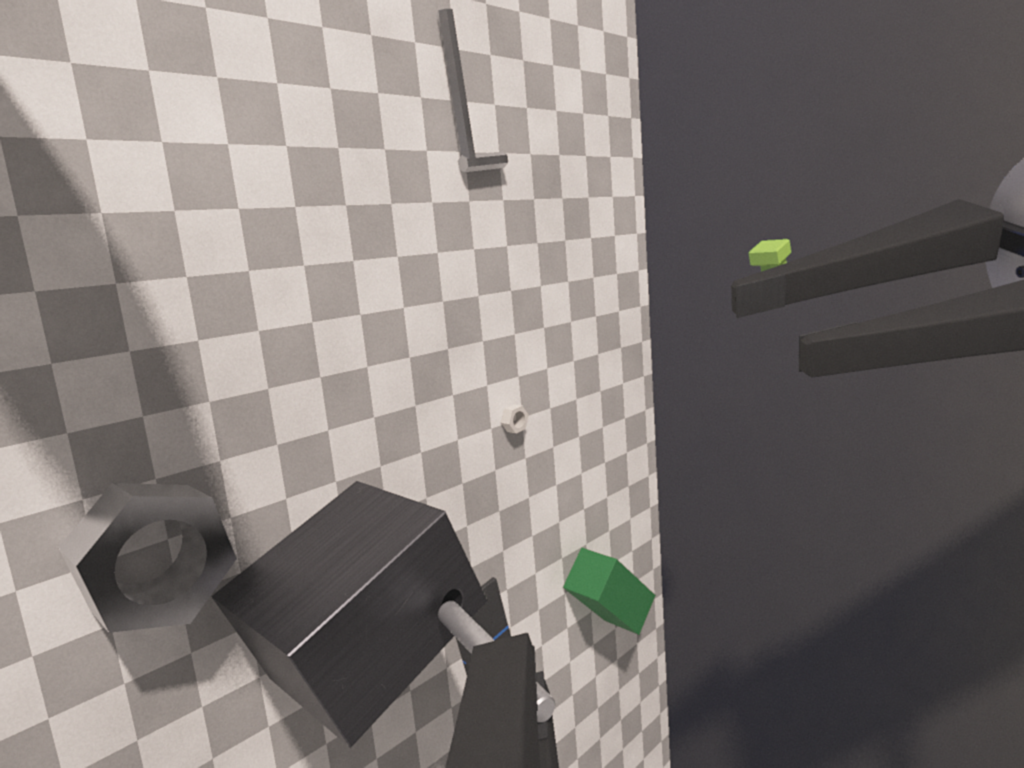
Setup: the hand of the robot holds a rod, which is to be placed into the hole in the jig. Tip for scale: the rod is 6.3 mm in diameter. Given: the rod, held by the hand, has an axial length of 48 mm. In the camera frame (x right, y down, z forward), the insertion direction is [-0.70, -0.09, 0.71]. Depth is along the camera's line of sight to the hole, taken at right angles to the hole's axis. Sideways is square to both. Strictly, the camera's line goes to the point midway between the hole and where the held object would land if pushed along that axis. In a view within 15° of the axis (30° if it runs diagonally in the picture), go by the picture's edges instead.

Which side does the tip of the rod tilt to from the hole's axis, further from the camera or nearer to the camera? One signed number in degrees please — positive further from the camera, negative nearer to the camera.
8
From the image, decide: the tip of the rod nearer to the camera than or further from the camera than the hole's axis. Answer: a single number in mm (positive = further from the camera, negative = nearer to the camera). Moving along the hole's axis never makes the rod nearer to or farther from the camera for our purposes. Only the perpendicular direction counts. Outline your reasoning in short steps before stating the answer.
Tip at (447, 611), hole at (452, 602)
Gap along the axis ≈ 2.7 mm
Pushed straight in, it lands at (441, 608)
Its miss has a component of 7.8 px nearer to the camera
Scale that way ≈ 2.5 px/mm
Offset = 7.8 / 2.5 = 3.1 mm
So: -3.1
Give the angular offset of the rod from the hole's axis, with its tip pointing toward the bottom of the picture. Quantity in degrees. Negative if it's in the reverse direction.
-11
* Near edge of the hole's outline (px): (444, 598)
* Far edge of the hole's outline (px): (461, 607)
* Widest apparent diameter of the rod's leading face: 20 px
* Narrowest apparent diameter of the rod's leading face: 15 px
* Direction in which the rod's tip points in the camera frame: [-0.52, -0.18, 0.83]
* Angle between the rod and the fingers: 32°
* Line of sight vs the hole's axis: 45°
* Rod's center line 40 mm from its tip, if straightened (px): (555, 665)
